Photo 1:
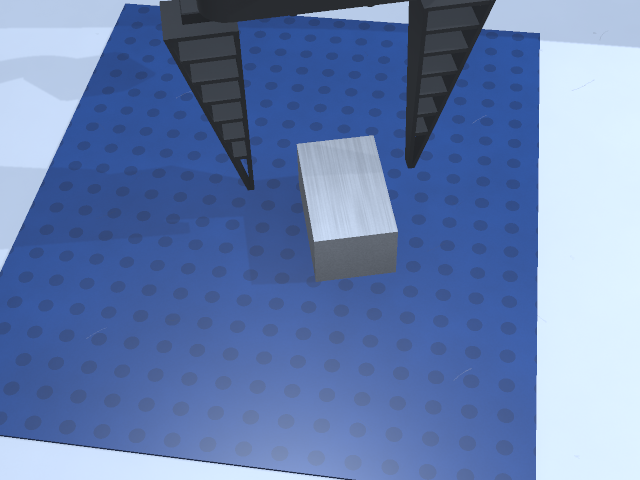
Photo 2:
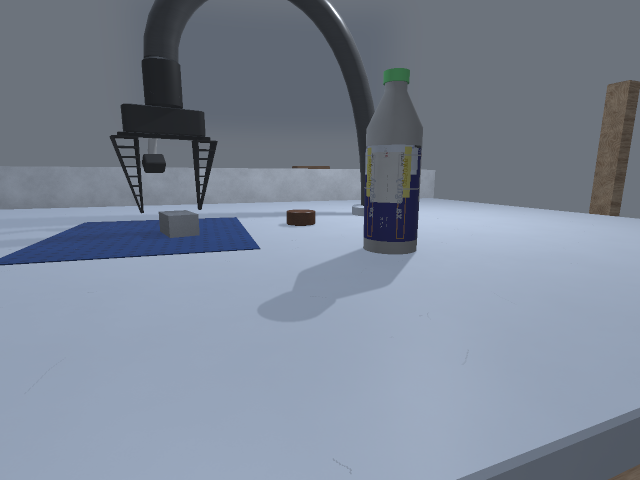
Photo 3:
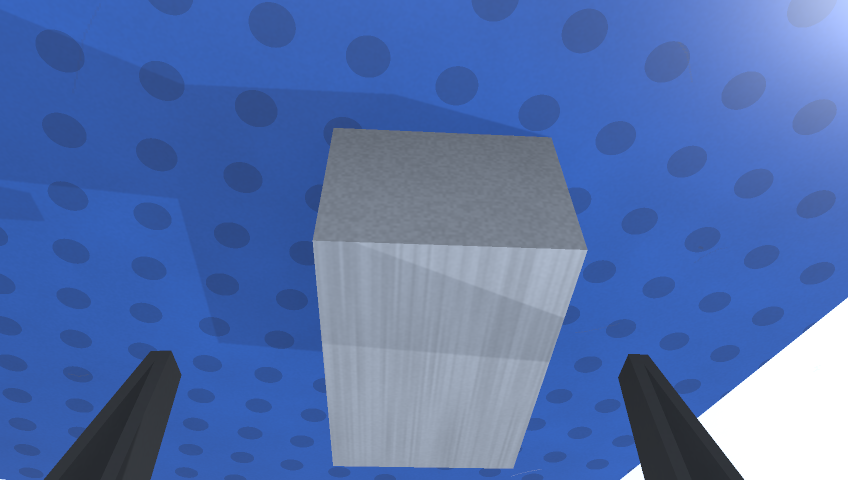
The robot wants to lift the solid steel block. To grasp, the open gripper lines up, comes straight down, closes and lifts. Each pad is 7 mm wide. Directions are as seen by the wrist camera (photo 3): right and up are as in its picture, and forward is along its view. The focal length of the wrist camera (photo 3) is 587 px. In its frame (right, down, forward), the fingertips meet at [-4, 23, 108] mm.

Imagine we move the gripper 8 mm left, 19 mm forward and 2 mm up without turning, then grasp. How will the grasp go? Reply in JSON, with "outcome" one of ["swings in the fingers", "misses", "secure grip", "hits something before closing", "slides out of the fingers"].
{"outcome": "secure grip"}
